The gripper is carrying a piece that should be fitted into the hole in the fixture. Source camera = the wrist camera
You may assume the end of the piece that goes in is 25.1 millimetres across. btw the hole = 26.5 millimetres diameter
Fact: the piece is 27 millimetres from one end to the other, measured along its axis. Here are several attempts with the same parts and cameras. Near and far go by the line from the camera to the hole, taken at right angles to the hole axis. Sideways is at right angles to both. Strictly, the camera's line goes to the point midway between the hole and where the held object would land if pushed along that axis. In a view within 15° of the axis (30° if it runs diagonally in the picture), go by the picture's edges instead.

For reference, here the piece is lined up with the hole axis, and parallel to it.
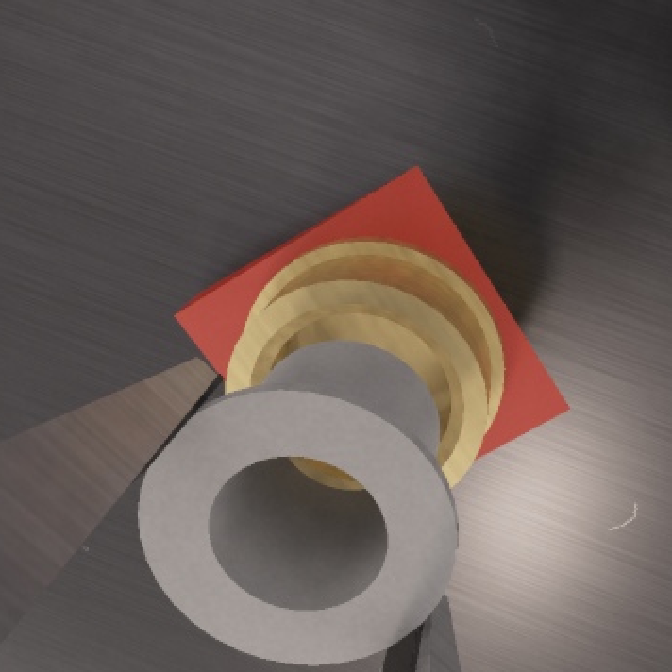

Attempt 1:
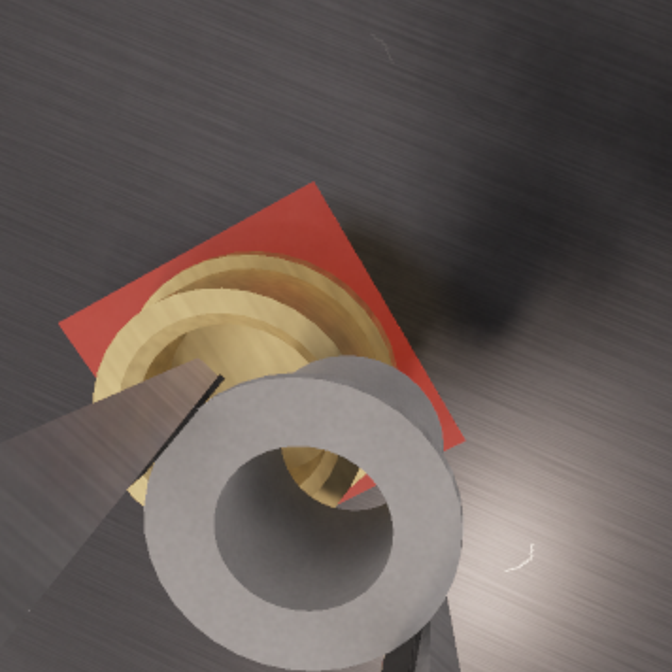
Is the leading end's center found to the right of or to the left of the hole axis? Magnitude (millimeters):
16.7 mm right

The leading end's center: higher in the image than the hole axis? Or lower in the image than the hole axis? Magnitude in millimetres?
2.8 mm lower

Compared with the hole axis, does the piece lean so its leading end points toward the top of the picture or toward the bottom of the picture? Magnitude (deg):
2.4° down

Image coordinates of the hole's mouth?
[230, 421]

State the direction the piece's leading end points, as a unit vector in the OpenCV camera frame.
[-0.01, -0.25, 0.97]

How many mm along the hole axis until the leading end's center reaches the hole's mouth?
1.7 mm

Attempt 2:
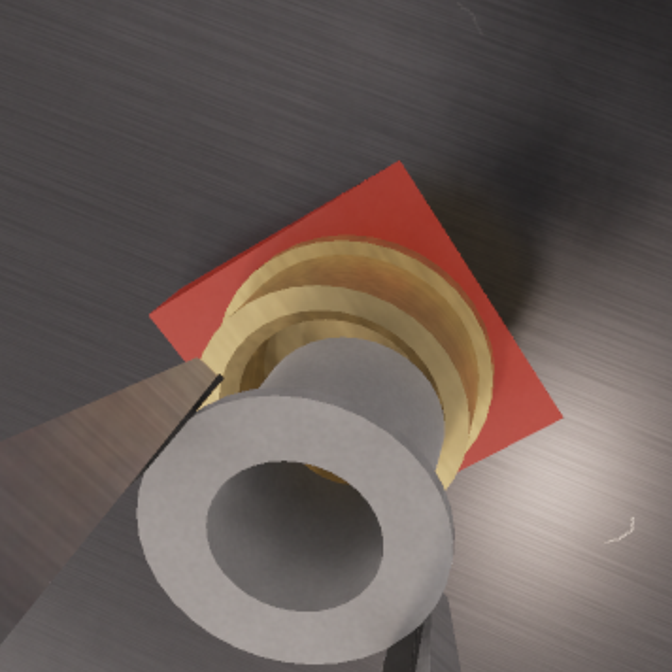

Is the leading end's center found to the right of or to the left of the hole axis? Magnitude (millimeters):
2.8 mm right

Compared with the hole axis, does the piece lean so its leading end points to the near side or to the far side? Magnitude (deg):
0.0°

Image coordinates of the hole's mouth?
[331, 417]

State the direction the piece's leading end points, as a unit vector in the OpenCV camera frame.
[0.04, -0.39, 0.92]

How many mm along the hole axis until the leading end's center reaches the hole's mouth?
0.2 mm

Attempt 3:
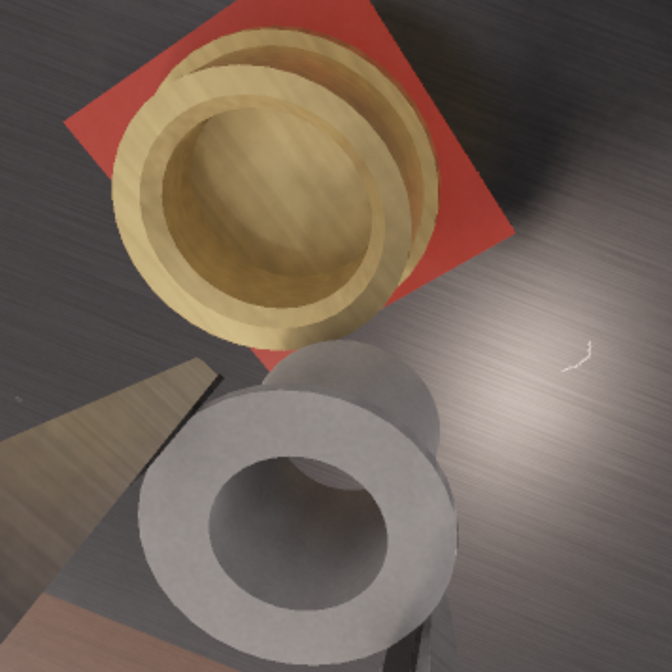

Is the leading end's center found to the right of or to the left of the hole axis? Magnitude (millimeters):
21.7 mm right

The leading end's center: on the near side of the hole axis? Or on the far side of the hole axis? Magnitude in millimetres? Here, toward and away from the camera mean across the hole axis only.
19.3 mm to the far side

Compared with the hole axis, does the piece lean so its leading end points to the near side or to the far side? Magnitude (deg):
6.2° to the far side

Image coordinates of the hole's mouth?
[263, 218]

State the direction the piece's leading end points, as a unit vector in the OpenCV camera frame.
[0.00, -0.36, 0.93]

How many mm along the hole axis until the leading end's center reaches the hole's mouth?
5.0 mm

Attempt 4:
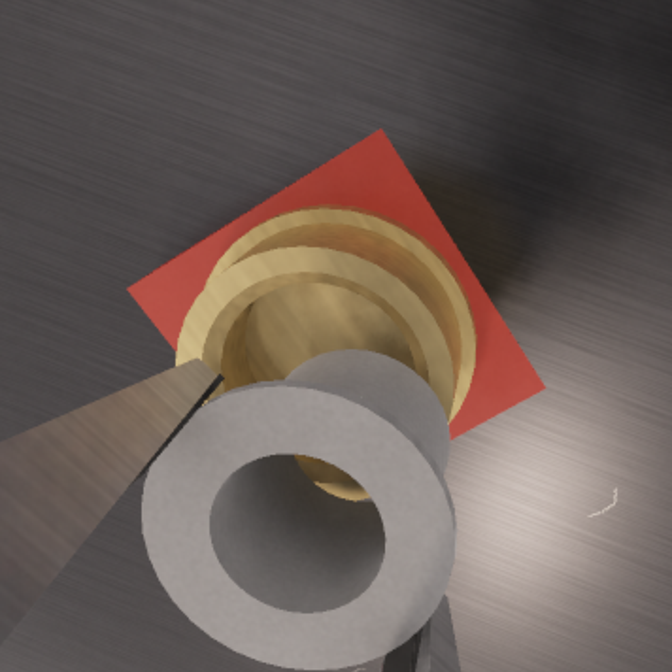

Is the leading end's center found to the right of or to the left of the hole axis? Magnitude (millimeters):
8.4 mm right

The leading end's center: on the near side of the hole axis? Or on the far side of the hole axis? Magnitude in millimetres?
4.0 mm to the far side

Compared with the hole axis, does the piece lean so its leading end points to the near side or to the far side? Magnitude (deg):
1.3° to the far side

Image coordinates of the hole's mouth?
[315, 382]

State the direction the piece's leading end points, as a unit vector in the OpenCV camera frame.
[0.06, -0.31, 0.95]

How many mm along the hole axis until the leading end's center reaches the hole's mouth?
1.6 mm

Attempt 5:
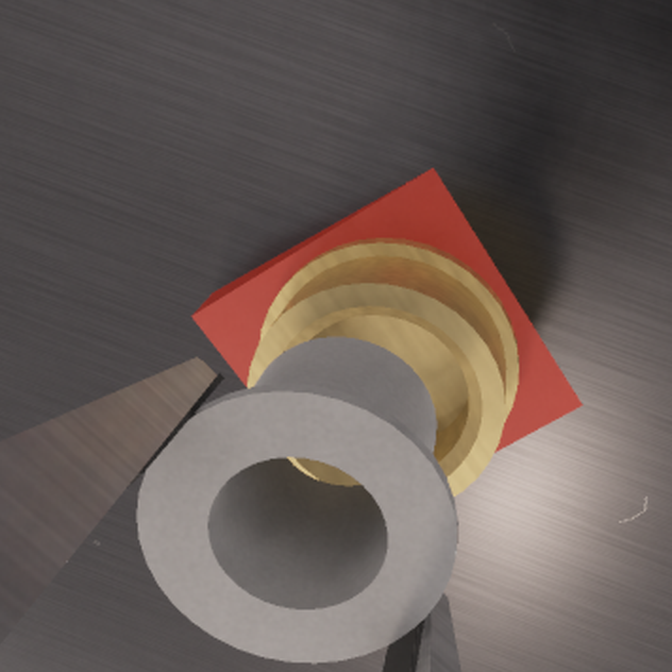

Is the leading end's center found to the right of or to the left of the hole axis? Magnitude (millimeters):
3.5 mm left

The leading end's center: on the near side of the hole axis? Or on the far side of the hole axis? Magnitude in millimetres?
0.3 mm to the near side

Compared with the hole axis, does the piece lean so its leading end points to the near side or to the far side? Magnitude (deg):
0.0°

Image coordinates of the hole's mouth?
[376, 406]

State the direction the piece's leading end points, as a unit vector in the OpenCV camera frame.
[-0.02, -0.38, 0.92]

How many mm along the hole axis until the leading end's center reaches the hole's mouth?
9.0 mm

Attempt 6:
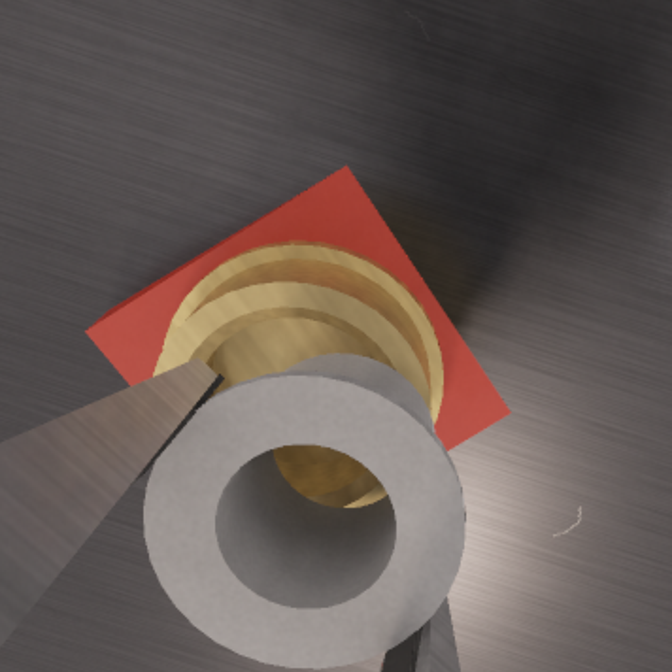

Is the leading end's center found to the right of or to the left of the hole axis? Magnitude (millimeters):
7.3 mm right

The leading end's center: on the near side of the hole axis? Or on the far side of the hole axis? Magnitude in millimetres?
1.6 mm to the far side

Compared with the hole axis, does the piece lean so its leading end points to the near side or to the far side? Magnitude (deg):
3.2° to the far side

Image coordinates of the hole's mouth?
[293, 416]

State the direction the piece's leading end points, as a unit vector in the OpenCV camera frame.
[-0.06, -0.25, 0.97]

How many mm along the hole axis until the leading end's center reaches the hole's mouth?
1.4 mm

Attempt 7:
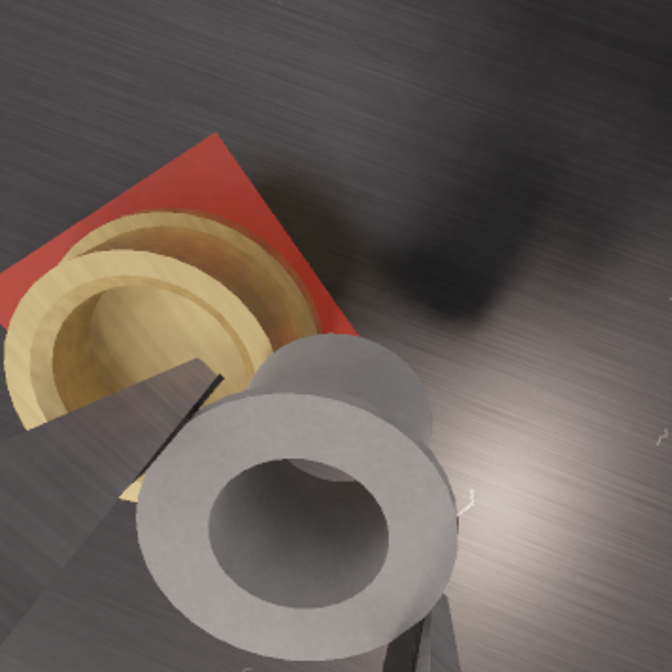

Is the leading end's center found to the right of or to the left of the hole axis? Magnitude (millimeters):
26.4 mm right

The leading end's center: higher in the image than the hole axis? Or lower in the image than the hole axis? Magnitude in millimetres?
4.2 mm lower

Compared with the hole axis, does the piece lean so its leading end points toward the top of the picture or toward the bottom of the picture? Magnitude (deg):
2.4° up

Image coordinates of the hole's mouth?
[144, 384]

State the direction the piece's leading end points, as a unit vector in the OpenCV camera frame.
[-0.04, -0.40, 0.91]

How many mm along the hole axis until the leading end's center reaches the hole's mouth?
2.3 mm
